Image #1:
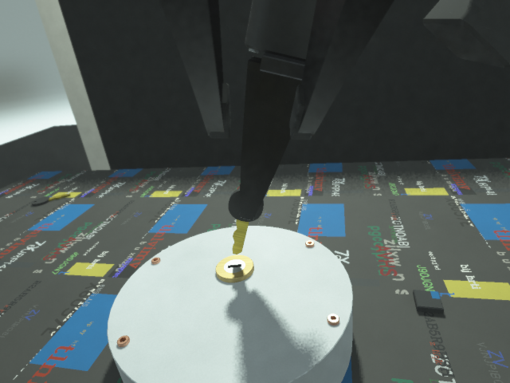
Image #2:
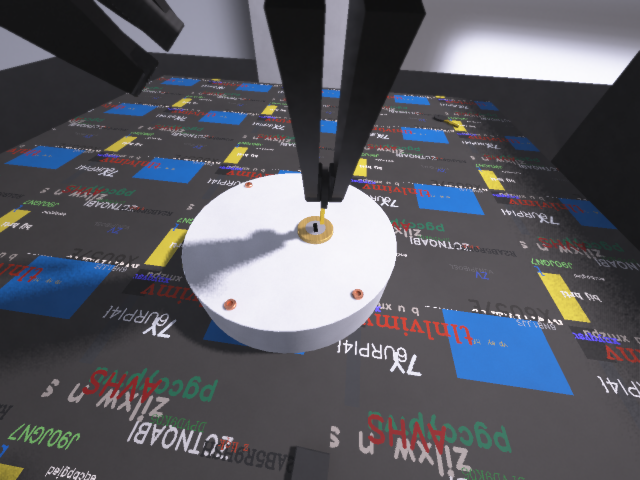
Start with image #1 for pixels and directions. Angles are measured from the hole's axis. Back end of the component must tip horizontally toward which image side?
Left

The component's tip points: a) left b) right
a

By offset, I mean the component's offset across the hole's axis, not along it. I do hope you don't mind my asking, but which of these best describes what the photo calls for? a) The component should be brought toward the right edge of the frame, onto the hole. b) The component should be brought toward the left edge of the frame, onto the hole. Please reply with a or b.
b

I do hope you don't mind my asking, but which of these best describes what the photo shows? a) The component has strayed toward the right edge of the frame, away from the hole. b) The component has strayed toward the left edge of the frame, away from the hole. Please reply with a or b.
a

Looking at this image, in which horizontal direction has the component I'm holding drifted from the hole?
To the right.

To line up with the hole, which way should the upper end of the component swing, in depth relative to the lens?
Away from the lens

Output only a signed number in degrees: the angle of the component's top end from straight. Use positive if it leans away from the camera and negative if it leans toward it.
-4

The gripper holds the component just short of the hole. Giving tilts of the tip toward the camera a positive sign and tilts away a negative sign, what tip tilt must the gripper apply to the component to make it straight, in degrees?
+4°

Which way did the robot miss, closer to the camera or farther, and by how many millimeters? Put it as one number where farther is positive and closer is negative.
+3.9 mm

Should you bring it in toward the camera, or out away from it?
In toward the camera
